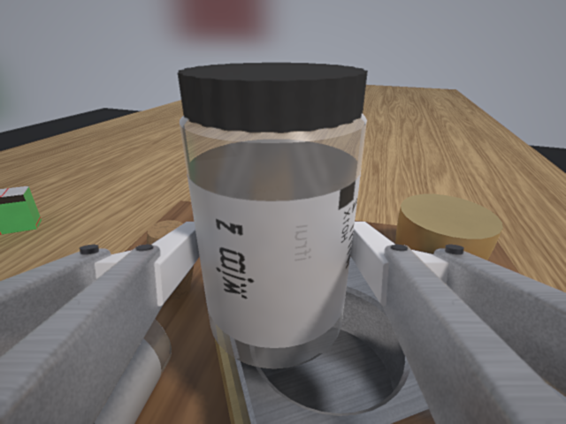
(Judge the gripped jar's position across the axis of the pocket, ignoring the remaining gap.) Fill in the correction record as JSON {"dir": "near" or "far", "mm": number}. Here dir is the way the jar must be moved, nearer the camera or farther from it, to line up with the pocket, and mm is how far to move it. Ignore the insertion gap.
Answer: {"dir": "near", "mm": 7.0}
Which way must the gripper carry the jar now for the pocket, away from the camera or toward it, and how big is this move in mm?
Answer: Toward the camera, 7.0 mm.
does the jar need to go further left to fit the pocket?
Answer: no
